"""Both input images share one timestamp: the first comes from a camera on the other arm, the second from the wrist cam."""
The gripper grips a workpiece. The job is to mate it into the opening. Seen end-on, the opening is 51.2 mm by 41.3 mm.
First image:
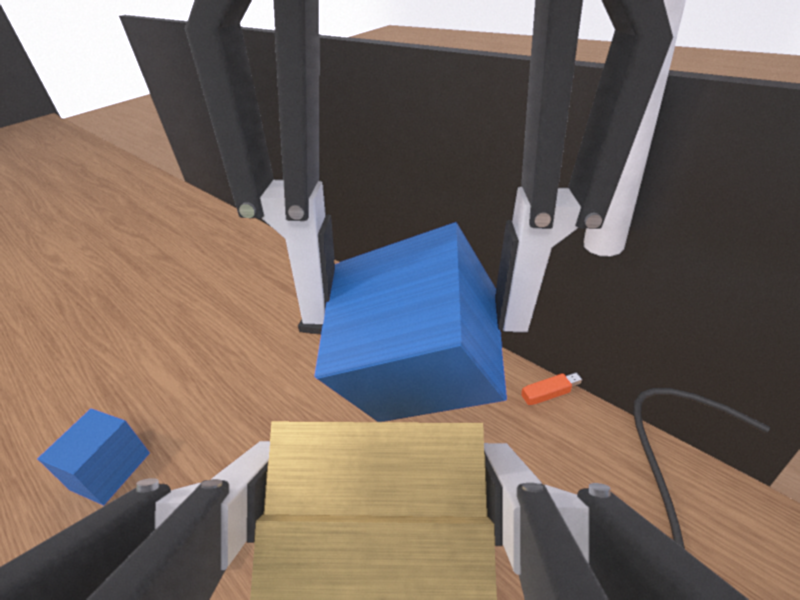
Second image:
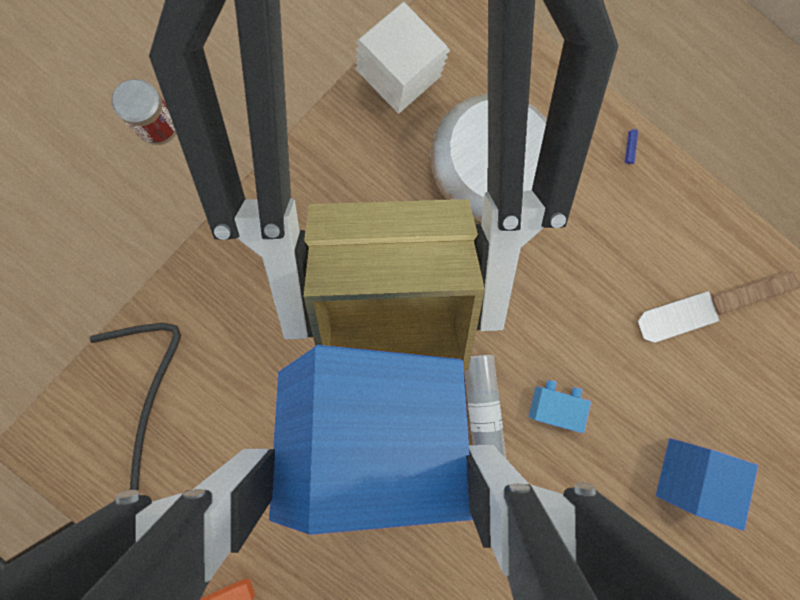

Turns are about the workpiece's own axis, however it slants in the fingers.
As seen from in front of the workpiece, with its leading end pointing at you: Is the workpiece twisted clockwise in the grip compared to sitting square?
no
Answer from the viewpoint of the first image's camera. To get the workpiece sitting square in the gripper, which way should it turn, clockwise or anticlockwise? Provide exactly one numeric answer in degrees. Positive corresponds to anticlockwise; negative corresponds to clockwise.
-28
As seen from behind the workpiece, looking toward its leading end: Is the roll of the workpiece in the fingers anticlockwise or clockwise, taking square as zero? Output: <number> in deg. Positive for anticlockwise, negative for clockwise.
-28
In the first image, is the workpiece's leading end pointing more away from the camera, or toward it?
toward
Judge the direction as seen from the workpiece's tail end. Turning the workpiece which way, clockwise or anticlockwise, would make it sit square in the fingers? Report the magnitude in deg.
anticlockwise, 28°
